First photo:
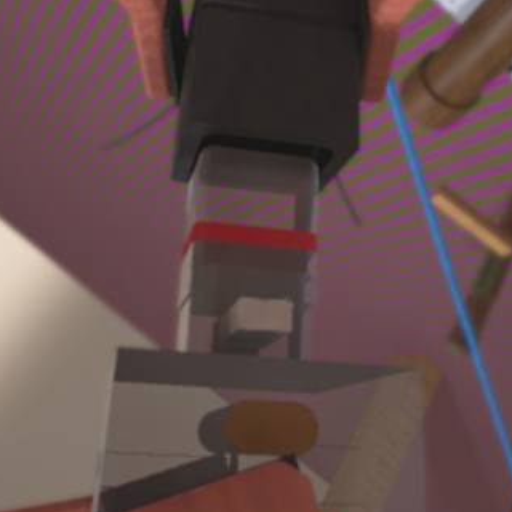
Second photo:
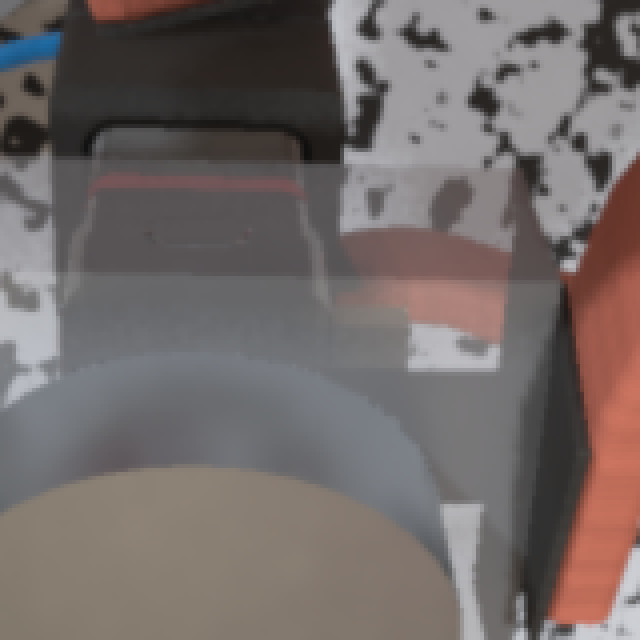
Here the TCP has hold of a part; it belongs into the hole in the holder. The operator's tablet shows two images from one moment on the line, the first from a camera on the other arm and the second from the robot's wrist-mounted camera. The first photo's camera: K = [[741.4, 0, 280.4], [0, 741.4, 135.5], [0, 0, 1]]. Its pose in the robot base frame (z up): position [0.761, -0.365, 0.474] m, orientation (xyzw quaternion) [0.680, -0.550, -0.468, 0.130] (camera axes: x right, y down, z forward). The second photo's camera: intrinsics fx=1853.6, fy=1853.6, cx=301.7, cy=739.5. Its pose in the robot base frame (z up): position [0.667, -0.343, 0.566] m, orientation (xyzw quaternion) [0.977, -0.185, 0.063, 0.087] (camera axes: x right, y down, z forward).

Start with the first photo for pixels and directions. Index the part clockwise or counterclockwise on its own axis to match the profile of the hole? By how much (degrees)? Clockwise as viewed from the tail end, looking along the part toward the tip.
0°

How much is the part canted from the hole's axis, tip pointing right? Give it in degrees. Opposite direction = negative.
0

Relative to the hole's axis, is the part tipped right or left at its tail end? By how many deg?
0°

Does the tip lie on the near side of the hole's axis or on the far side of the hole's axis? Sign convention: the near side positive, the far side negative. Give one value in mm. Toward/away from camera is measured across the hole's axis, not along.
0

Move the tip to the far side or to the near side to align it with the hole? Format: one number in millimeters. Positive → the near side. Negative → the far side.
0

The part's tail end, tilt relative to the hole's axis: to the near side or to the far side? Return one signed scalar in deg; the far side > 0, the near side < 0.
0

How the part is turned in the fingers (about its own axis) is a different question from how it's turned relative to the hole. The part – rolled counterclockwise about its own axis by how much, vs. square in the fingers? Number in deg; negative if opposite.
0
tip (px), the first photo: (251, 171)
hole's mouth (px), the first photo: (259, 164)
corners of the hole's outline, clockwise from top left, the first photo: (204, 131), (340, 149), (304, 191), (187, 177)
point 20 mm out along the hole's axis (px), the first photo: (249, 324)
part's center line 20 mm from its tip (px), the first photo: (241, 332)
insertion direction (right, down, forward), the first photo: [0.04, -0.92, 0.40]
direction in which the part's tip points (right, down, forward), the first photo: [0.04, -0.92, 0.40]
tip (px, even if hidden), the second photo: (197, 224)
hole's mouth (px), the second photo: (197, 231)
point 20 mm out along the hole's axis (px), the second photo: (196, 357)
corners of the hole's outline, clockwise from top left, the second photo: (80, 117), (314, 122), (304, 337), (87, 333)
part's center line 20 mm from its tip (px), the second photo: (196, 351)
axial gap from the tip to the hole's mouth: 1 mm
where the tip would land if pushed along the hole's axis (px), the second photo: (197, 218)
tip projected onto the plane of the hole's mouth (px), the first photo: (251, 163)

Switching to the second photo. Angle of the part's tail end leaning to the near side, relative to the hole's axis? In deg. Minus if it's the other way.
0
